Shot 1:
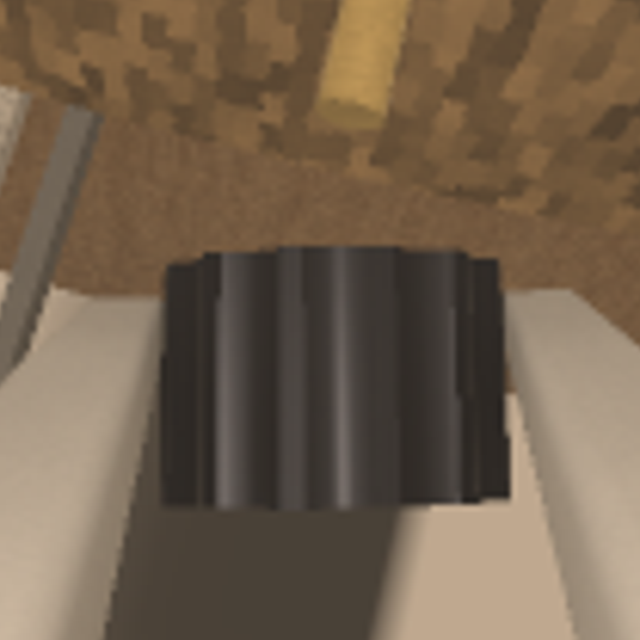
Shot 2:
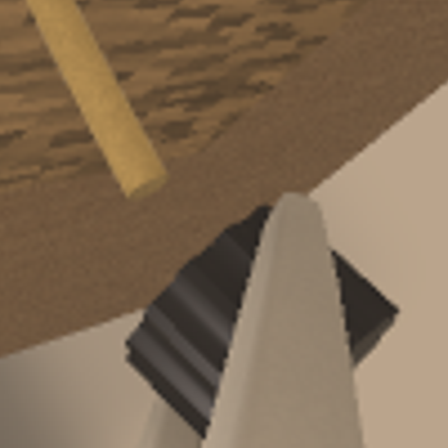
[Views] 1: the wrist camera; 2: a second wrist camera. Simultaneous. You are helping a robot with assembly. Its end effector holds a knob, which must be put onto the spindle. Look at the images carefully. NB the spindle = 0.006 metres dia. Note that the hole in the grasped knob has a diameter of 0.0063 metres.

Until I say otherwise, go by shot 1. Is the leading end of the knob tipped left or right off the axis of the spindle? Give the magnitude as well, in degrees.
left, 14°

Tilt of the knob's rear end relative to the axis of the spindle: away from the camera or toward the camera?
away

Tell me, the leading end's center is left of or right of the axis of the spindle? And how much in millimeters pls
right, 1.6 mm

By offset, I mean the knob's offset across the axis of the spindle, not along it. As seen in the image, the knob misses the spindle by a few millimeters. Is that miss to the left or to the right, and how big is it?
To the right, 1.6 mm
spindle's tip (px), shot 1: (349, 115)
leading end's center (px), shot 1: (332, 273)
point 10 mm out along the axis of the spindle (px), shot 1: (323, 223)
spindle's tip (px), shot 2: (148, 187)
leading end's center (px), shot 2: (206, 283)
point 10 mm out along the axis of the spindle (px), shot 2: (187, 256)
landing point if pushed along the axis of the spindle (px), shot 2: (150, 182)
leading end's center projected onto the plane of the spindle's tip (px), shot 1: (369, 115)
